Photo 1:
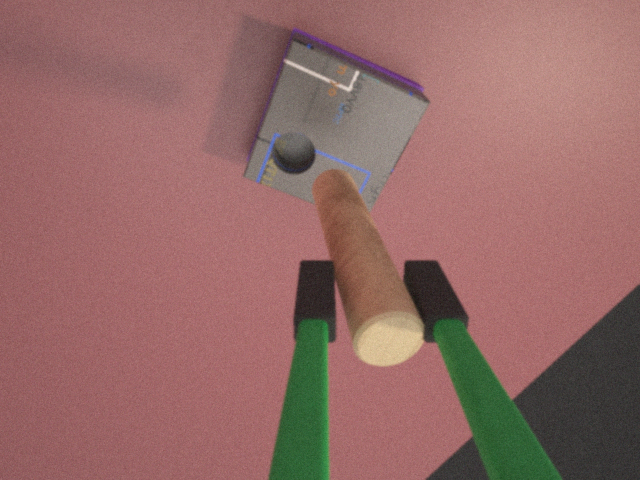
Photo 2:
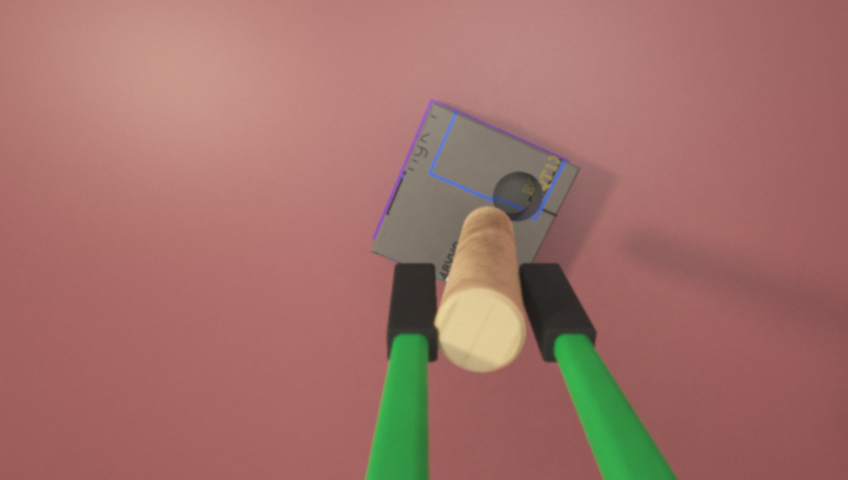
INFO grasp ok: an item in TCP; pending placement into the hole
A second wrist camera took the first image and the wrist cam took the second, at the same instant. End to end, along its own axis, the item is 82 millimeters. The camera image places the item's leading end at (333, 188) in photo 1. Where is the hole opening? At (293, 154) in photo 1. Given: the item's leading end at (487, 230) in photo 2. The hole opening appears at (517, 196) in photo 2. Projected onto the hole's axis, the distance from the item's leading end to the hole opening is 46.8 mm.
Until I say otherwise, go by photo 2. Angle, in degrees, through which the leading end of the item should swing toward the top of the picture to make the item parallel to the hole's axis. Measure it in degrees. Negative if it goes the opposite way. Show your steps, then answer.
Leading end at (487, 230)
50 mm back along its center line: (484, 277)
If it were straight, that would be at (512, 278)
The difference has a component of 0.6 px toward the top of the picture
At about 3.92 px/mm, that's 0.6 / 3.92 = 0.2 mm
Its back end leans asin(0.2 / 50) = 0° that way
=> 0
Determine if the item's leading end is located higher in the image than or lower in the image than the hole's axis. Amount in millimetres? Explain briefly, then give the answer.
Leading end at (487, 230), hole at (517, 196)
Gap along the axis ≈ 46.8 mm
Pushed straight in, it lands at (474, 204)
Its miss has a component of 8.0 px toward the bottom of the picture
Scale that way ≈ 2.33 px/mm
Offset = 8.0 / 2.33 = 3.4 mm
=> 3.4 mm lower
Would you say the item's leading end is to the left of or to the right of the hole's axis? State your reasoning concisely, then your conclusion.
Leading end at (487, 230), hole at (517, 196)
Gap along the axis ≈ 46.8 mm
Pushed straight in, it lands at (474, 204)
Its miss has a component of 43.1 px to the left
Scale that way ≈ 2.36 px/mm
Offset = 43.1 / 2.36 = 18.3 mm
=> Left
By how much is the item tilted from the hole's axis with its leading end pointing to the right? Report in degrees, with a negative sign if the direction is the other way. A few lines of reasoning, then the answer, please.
Leading end at (487, 230)
50 mm back along its center line: (484, 277)
If it were straight, that would be at (512, 278)
The difference has a component of 28.4 px to the left
At about 4.13 px/mm, that's 28.4 / 4.13 = 6.9 mm
Its back end leans asin(6.9 / 50) = 8° that way, so its leading end points to the right
=> 8
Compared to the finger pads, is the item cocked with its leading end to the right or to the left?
Right
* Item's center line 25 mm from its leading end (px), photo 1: (344, 219)
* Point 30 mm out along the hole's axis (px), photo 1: (289, 178)
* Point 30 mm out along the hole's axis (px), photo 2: (532, 210)
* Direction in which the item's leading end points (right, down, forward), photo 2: [0.14, -0.24, 0.96]
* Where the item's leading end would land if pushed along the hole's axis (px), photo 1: (331, 147)
